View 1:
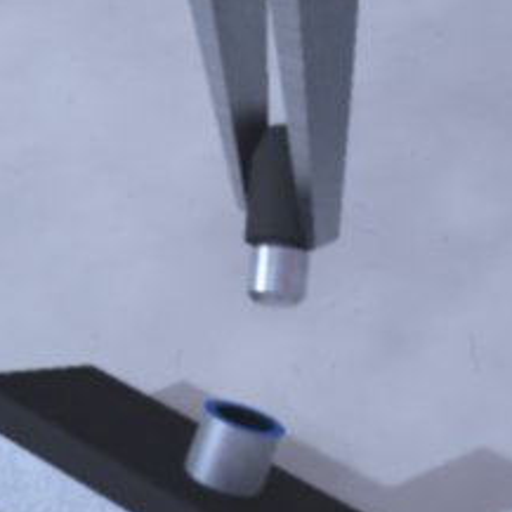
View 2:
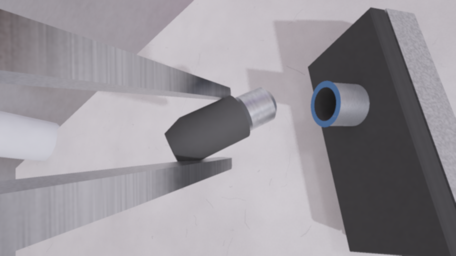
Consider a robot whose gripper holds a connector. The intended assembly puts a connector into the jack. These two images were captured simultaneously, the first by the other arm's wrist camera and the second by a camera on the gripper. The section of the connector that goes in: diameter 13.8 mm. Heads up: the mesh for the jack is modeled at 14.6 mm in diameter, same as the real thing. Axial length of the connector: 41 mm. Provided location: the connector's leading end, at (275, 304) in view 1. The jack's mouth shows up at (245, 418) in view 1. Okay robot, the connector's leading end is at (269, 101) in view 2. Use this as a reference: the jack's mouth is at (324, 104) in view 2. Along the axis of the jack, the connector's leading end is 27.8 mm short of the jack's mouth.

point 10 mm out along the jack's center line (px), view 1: (259, 378)
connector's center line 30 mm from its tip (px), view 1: (287, 176)
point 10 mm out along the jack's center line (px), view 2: (304, 103)
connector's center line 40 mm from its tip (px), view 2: (173, 146)
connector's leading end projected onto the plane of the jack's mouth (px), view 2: (329, 103)
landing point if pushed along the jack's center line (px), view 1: (234, 417)

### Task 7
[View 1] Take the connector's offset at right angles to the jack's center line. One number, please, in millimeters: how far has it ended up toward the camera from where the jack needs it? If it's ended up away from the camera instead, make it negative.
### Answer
+2.0 mm

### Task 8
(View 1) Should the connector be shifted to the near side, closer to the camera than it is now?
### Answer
No

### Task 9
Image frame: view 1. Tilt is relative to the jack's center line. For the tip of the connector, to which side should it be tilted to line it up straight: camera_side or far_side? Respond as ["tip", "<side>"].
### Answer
["tip", "far_side"]

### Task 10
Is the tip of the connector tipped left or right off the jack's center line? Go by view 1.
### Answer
right

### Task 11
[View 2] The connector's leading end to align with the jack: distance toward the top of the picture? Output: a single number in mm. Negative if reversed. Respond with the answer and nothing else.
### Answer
-0.2

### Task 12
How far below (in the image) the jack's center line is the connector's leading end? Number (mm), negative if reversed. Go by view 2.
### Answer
-0.2
